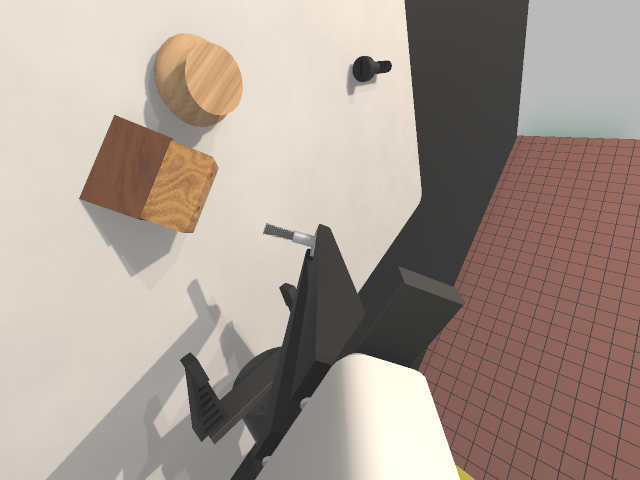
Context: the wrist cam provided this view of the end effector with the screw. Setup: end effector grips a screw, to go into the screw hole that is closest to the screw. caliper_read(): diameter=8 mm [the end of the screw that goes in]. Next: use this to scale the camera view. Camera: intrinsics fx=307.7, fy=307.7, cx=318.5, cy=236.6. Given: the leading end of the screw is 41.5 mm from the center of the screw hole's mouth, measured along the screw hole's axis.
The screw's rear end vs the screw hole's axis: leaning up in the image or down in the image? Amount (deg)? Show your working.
Tip at (264, 228)
30 mm back along its center line: (309, 240)
If it were straight, that would be at (307, 244)
The difference has a component of 3.8 px up in the image
At about 1.5 px/mm, that's 3.8 / 1.5 = 2.5 mm
Its rear end leans asin(2.5 / 30) = 5° that way, so its tip points down in the image
Final answer: 5° up
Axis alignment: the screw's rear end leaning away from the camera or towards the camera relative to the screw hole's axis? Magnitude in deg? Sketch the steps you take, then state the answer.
If it were straight, the screw would be seen about 91° from end-on
It's seen about 85° from end-on
Its rear end leans 91 - 85 = 6° towards the camera, so its tip points away from the camera
Final answer: 6° towards
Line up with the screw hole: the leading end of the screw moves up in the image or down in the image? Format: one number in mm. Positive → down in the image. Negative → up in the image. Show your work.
Tip at (264, 228), screw hole at (197, 212)
Gap along the axis ≈ 41.5 mm
Pushed straight in, it lands at (201, 205)
Its miss has a component of 8.5 px up in the image
Scale that way ≈ 1.62 px/mm
Offset = 8.5 / 1.62 = 5.2 mm
Final answer: 5.2
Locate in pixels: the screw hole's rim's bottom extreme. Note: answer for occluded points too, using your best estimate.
(194, 218)
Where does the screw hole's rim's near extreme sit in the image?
(195, 212)
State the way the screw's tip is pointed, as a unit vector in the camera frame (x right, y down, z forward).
[-0.96, -0.27, -0.09]
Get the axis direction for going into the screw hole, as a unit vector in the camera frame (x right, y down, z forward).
[-0.92, -0.35, -0.19]
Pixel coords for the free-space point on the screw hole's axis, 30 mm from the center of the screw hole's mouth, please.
(244, 229)
